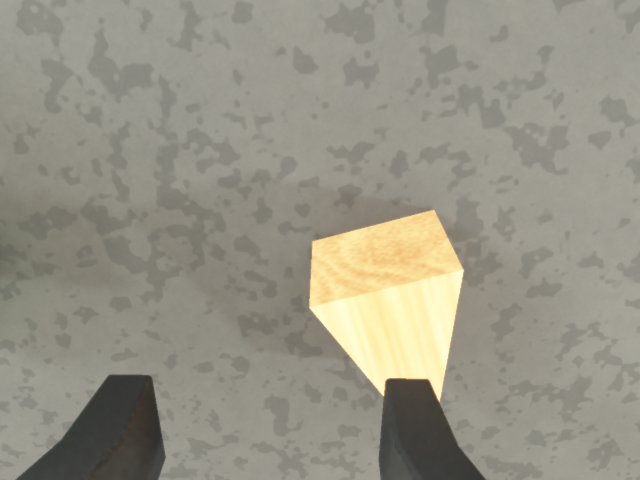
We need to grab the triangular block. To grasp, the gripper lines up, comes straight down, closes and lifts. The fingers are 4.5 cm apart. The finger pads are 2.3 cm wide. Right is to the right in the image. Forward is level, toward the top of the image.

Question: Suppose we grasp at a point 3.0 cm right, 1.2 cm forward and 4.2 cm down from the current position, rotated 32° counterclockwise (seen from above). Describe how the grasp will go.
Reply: It's held firmly, and lifts cleanly.
